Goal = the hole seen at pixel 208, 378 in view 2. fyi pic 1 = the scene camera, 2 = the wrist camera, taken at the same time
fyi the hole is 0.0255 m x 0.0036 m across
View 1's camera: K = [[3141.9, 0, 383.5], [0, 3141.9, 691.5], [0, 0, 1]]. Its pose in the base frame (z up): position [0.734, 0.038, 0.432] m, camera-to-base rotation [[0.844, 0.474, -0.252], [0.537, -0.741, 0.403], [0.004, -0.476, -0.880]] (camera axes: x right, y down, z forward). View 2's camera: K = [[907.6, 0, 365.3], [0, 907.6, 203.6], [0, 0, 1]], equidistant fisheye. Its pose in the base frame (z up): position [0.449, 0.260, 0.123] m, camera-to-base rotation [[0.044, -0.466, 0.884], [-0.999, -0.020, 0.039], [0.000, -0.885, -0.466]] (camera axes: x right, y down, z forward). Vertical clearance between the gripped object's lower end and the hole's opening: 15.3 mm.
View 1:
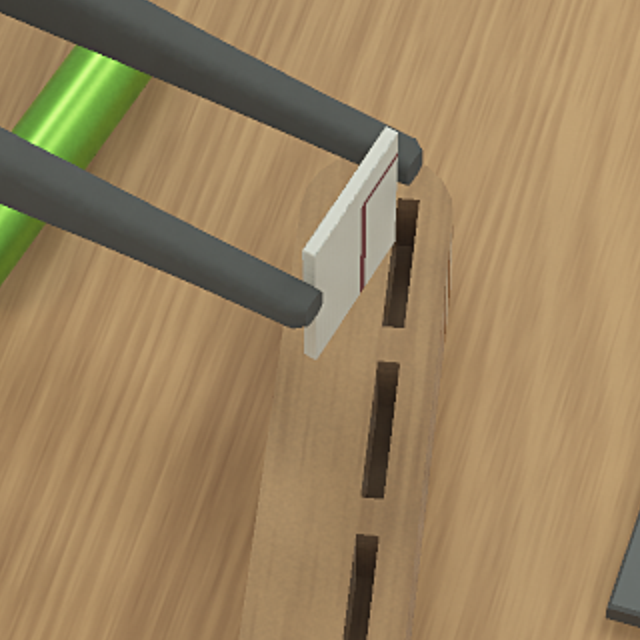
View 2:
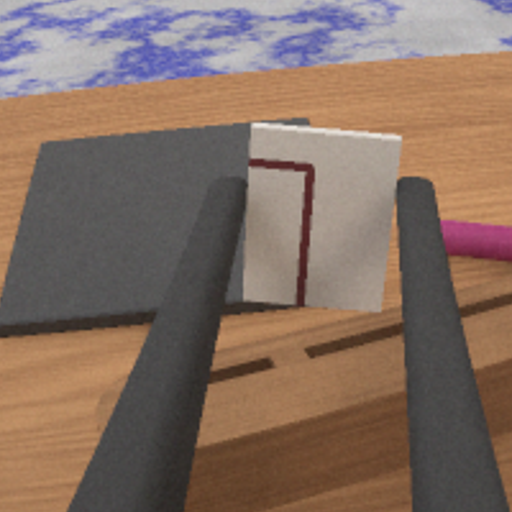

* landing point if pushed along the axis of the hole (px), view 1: (350, 354)

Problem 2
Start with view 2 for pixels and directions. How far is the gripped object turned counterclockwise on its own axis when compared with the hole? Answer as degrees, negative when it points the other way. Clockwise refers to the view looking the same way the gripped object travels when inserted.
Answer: -24

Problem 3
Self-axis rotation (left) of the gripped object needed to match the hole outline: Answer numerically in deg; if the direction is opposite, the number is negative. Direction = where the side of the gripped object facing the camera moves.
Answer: -24
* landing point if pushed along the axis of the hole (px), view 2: (314, 373)
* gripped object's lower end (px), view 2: (311, 304)
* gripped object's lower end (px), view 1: (349, 297)
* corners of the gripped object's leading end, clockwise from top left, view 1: (383, 235), (394, 241), (316, 360), (304, 354)
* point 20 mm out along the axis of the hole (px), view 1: (402, 185)

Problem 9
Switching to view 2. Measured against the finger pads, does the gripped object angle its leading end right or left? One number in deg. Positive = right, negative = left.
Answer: -6
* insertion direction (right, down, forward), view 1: [0.00, 0.48, 0.88]
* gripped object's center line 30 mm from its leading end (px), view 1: (350, 197)

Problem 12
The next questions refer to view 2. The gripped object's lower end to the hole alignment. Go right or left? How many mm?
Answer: left, 19.6 mm

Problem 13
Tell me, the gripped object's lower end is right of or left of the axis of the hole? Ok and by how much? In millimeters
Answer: right, 19.6 mm
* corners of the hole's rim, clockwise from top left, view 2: (138, 388), (270, 356), (276, 367), (143, 400)
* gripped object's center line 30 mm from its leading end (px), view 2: (325, 142)
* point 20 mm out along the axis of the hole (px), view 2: (197, 286)

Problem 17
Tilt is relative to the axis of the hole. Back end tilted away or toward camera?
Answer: away

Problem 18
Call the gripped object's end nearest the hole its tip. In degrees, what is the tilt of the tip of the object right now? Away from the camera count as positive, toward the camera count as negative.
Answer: -3°

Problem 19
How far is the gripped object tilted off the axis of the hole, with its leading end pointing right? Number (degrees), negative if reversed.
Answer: -6

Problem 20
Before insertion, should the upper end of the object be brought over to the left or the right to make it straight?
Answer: left
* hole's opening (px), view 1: (401, 262)
